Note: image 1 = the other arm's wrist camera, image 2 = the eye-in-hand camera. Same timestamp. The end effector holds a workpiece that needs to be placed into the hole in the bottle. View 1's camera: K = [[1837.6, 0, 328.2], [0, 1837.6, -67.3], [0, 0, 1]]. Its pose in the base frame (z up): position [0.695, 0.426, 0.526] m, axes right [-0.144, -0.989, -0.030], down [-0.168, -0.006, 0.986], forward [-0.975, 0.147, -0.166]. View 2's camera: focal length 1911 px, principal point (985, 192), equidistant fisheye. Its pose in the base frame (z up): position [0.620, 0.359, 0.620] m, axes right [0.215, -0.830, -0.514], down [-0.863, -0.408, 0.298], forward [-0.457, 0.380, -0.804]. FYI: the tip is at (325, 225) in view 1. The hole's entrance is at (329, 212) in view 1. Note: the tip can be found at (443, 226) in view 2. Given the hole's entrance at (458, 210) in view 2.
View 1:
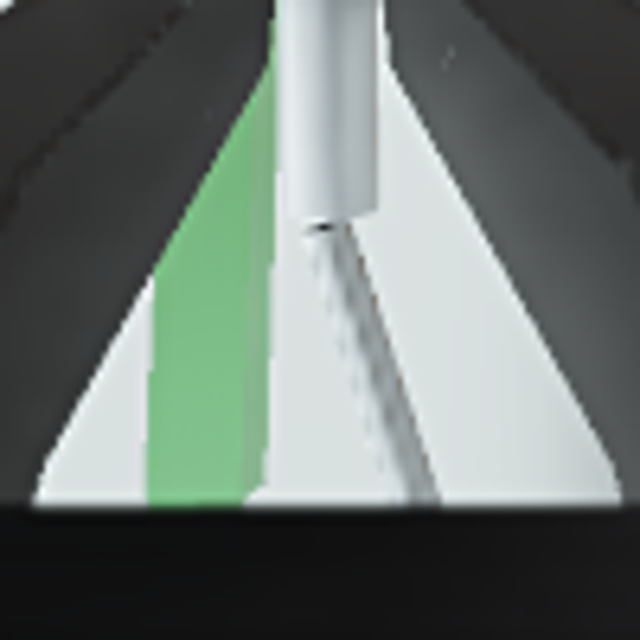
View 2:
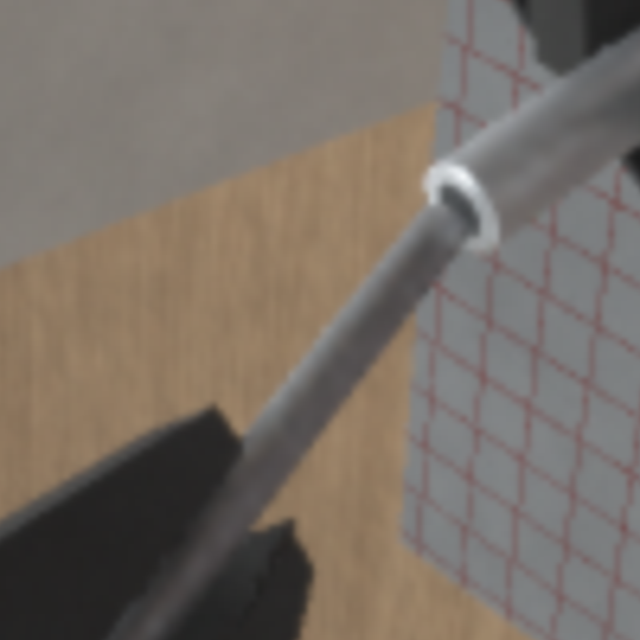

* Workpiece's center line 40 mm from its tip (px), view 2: (173, 581)
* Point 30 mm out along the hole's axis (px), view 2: (168, 419)
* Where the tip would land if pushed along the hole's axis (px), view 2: (455, 217)
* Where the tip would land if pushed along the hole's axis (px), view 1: (325, 209)

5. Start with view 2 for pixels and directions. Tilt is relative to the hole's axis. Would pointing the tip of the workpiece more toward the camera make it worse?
No

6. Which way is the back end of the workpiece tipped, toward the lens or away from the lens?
Toward the lens

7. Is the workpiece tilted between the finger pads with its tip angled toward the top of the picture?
Yes

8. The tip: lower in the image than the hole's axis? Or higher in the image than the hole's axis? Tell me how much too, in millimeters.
0 mm

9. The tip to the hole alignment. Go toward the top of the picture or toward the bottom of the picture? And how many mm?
0 mm
